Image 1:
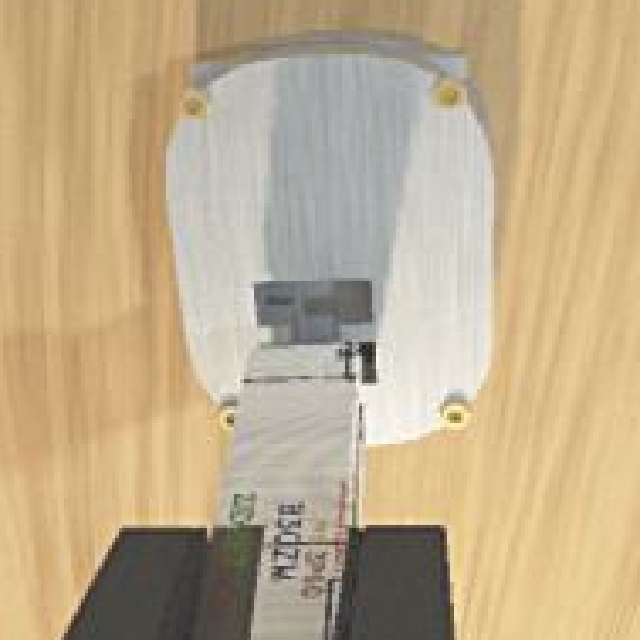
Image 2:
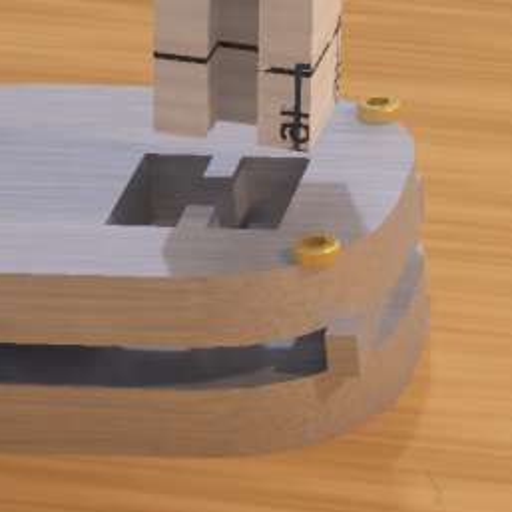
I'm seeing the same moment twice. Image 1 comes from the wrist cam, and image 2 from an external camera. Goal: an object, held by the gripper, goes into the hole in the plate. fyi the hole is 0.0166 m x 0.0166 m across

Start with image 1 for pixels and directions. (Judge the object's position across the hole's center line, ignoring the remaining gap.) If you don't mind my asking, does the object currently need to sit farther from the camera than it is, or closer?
closer
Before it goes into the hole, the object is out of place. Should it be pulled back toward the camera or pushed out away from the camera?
Pulled back
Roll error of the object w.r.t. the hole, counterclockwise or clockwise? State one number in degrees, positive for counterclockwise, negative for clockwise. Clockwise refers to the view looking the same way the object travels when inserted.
0
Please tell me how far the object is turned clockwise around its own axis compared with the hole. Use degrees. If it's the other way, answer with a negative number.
0
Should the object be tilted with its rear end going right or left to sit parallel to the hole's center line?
left
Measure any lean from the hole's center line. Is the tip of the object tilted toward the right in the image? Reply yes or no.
no
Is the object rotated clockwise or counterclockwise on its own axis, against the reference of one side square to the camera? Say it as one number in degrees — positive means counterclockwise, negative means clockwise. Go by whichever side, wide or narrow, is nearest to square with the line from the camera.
+12
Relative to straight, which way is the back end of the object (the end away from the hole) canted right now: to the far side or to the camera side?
Far side
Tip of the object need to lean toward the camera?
No
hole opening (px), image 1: [316, 334]
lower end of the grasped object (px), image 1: [309, 390]
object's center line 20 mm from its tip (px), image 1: [297, 484]
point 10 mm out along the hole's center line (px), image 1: [306, 367]
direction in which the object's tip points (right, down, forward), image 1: [-0.05, -0.68, 0.73]
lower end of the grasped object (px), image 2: [247, 114]
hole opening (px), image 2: [209, 190]
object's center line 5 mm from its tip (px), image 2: [248, 64]
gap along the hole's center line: 8.1 mm
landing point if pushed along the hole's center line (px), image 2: [256, 193]
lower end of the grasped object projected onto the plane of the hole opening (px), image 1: [317, 362]
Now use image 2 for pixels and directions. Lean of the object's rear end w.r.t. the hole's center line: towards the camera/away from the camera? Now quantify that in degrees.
1° away
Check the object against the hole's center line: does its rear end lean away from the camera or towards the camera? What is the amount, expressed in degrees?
1° away
